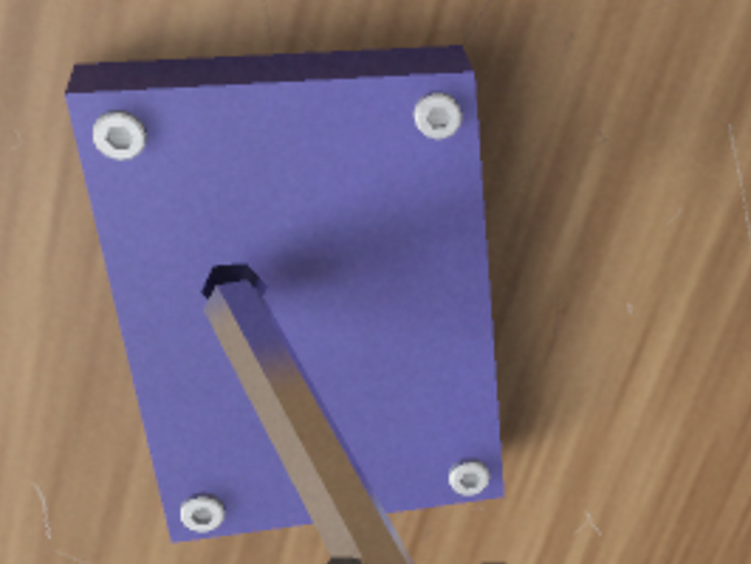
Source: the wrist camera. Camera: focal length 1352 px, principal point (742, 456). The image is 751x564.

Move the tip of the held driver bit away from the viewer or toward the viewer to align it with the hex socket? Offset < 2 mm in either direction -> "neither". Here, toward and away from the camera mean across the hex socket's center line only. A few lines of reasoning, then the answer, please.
Tip at (233, 301), hex socket at (234, 289)
Gap along the axis ≈ 6.0 mm
Pushed straight in, it lands at (233, 283)
Its miss has a component of 6.0 px toward the viewer
Scale that way ≈ 6.42 px/mm
Offset = 6.0 / 6.42 = 0.9 mm
Answer: neither
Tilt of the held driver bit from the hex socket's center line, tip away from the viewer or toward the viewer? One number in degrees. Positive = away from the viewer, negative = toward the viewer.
-9
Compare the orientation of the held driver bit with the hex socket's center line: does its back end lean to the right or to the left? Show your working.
Tip at (233, 301)
50 mm back along its center line: (364, 543)
If it were straight, that would be at (231, 502)
The difference has a component of 135.7 px to the right
At about 9.32 px/mm, that's 135.7 / 9.32 = 14.6 mm
Its back end leans asin(14.6 / 50) = 17° that way, so its tip points to the left
Answer: Right
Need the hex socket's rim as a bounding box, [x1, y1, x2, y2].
[202, 263, 266, 315]
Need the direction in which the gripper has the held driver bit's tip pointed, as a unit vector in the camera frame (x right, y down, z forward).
[-0.52, -0.63, 0.57]
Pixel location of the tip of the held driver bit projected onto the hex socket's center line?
(234, 308)
